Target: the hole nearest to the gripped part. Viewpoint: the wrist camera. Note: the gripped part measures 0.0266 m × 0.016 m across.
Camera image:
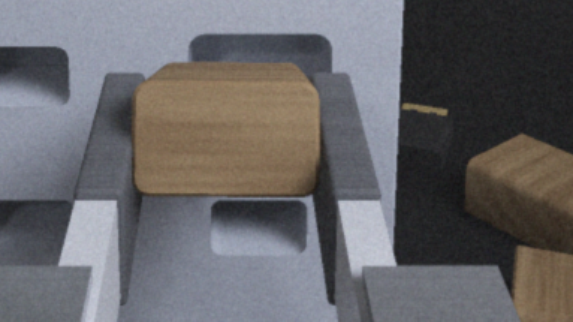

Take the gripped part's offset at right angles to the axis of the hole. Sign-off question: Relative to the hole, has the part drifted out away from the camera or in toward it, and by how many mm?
In toward the camera, 1 mm

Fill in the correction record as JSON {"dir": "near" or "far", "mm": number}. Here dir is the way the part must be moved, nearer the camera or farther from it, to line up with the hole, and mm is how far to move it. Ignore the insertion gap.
{"dir": "far", "mm": 1}

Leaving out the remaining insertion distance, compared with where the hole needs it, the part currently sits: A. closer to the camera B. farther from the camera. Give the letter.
A

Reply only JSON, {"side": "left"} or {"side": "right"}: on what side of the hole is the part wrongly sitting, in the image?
{"side": "left"}

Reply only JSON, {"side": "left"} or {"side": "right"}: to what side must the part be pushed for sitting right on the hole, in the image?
{"side": "right"}

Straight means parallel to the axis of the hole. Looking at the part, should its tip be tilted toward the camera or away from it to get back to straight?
toward

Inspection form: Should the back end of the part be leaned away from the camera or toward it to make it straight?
The back end should be leaned 19° away from the camera.
